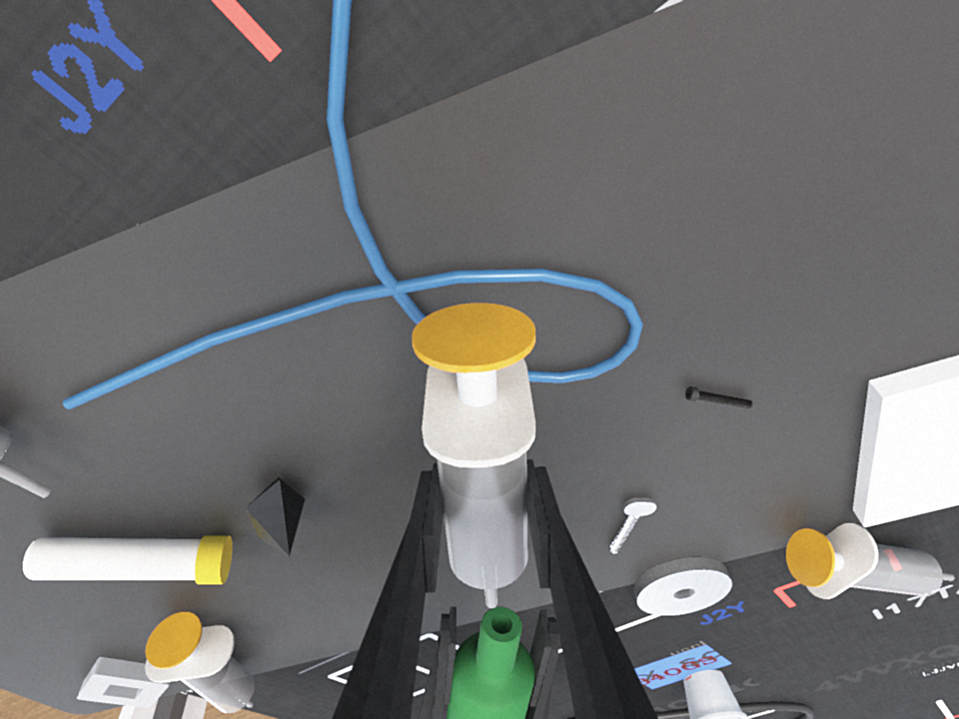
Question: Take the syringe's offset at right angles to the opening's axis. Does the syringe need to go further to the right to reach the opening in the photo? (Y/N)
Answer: Y
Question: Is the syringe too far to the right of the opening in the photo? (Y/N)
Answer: N
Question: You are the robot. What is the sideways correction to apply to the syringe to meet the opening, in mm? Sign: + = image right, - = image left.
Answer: +4 mm
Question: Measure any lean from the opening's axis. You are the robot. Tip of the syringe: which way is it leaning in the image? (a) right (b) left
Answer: a
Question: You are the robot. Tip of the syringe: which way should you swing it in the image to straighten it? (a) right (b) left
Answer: b
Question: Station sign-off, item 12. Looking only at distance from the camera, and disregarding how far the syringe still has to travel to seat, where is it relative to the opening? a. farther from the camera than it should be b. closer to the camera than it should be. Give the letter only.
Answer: b
